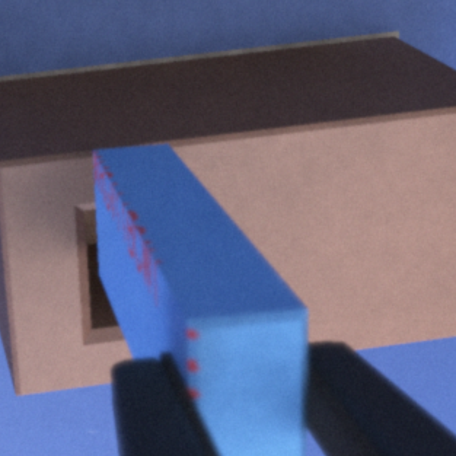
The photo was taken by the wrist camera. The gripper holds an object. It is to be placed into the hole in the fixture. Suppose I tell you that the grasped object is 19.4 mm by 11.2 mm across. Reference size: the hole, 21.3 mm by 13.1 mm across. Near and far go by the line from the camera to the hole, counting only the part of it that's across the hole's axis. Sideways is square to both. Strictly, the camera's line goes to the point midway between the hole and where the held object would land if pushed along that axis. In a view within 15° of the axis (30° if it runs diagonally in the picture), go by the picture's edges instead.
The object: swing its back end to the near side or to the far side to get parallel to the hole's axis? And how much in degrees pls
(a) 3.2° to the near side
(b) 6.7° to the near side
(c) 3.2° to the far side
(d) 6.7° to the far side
d
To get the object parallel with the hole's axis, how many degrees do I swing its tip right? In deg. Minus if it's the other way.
-0.6
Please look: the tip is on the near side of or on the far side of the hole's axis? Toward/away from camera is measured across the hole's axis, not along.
near side
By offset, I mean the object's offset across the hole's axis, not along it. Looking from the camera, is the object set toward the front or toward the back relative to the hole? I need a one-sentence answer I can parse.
It is set toward the front.
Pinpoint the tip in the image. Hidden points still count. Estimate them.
[132, 209]
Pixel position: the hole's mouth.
[129, 270]
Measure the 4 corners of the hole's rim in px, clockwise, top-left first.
[86, 214], [167, 204], [170, 324], [93, 334]
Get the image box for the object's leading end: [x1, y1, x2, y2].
[97, 147, 165, 268]
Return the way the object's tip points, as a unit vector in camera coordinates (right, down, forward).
[-0.06, -0.35, 0.93]
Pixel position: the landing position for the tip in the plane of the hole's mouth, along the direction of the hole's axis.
[122, 192]
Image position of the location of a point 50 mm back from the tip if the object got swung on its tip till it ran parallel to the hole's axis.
[227, 365]
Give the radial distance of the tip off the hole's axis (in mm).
14 mm
